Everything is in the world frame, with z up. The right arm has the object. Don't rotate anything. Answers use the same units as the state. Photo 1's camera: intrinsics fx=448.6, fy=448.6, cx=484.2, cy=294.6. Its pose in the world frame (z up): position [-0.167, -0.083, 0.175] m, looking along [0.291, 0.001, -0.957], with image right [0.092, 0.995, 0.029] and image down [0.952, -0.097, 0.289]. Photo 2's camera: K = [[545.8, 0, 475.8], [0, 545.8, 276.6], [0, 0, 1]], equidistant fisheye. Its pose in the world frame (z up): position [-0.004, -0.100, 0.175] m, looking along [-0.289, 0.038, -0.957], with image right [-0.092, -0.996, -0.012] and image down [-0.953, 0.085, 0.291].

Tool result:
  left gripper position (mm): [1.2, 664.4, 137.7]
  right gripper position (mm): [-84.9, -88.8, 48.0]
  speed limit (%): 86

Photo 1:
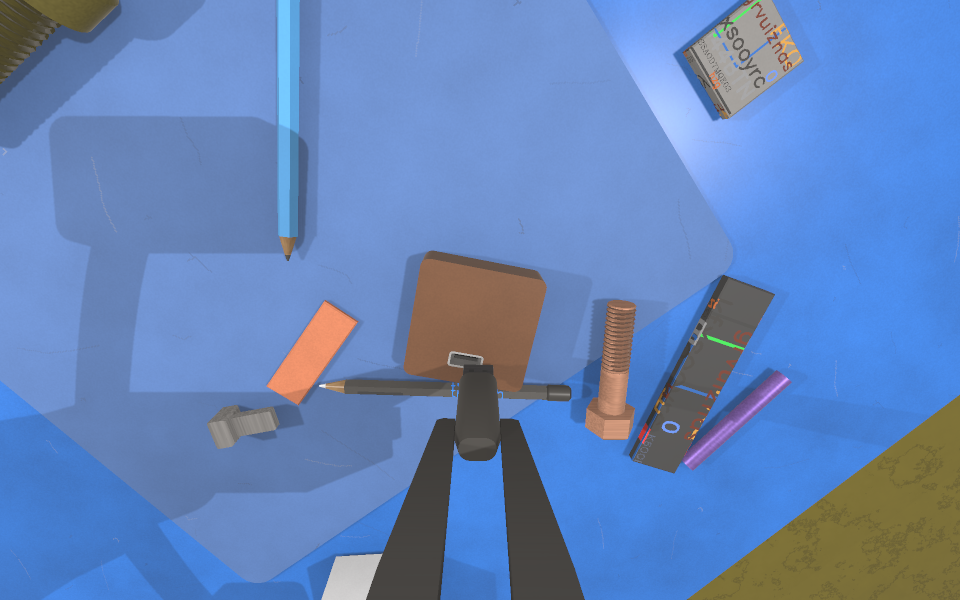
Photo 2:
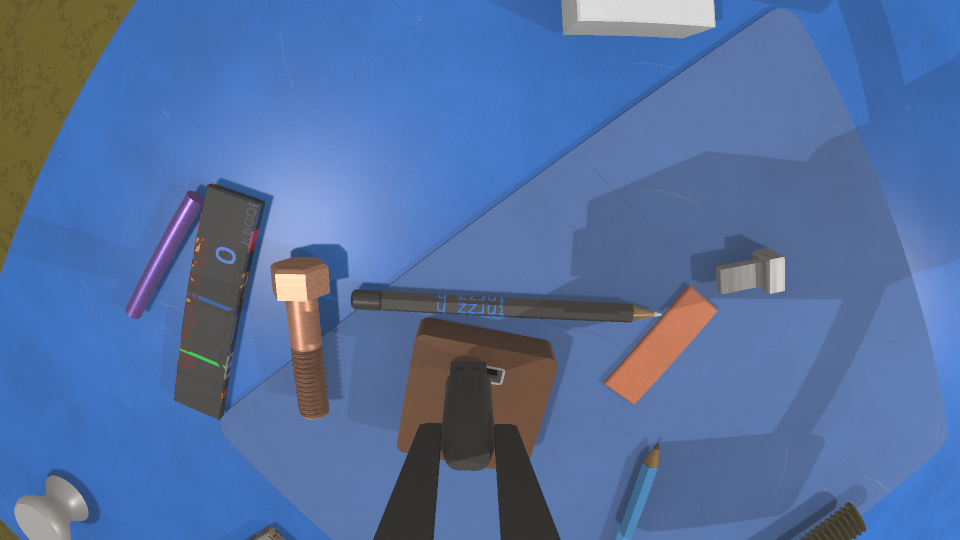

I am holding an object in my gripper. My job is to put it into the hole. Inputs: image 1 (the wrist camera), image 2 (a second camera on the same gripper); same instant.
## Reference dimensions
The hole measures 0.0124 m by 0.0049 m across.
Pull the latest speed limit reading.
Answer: 86%
